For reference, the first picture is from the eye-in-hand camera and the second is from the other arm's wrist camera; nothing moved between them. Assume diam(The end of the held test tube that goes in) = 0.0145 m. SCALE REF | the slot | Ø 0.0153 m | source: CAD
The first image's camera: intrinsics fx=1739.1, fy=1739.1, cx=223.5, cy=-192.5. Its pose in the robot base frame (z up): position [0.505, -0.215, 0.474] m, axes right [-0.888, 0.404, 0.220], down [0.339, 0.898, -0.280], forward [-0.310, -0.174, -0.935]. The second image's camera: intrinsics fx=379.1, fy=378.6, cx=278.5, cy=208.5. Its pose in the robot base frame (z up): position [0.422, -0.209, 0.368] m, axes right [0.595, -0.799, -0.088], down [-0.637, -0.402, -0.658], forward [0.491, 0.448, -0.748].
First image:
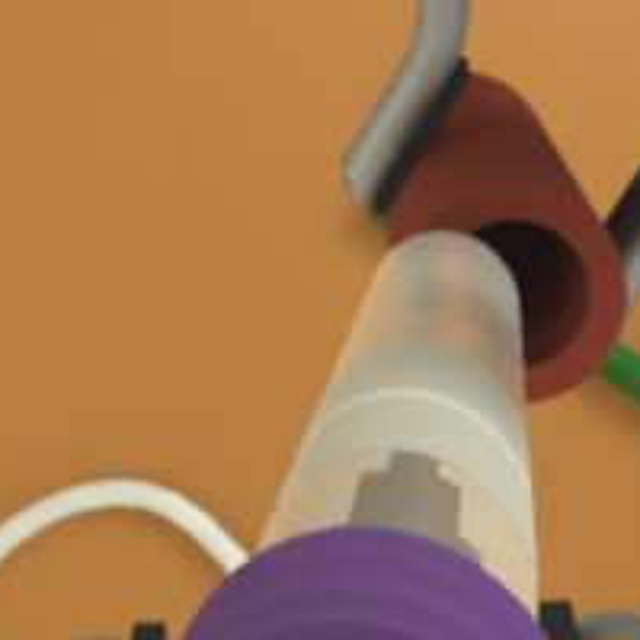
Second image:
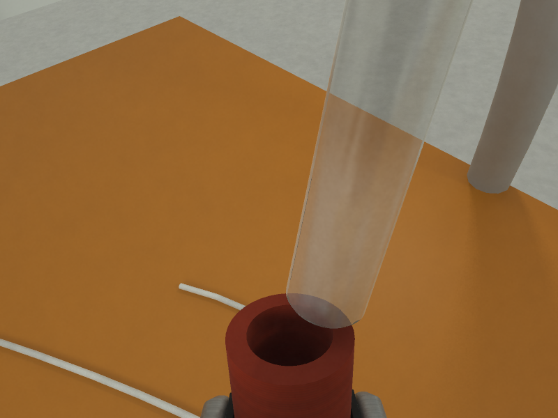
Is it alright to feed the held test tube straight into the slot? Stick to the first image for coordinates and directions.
No. Tilt the held test tube's back end 3.7 degrees right and 11.1 degrees farther from the camera, pivoting on its leading end. Shift the held test tube 6.9 mm right and 2.6 mm farther from the camera. Then slide it straight in.
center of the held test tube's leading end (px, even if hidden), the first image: (443, 304)
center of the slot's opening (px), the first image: (513, 294)
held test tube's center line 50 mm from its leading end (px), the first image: (422, 432)
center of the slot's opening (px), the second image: (289, 332)
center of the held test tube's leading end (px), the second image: (324, 300)
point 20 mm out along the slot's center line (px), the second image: (286, 231)
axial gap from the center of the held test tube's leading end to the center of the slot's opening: 4.0 mm
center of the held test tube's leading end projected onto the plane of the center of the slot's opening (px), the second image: (324, 318)
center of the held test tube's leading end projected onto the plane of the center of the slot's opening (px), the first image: (440, 291)
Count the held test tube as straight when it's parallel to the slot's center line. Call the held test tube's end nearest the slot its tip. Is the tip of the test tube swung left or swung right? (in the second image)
It's swung left.
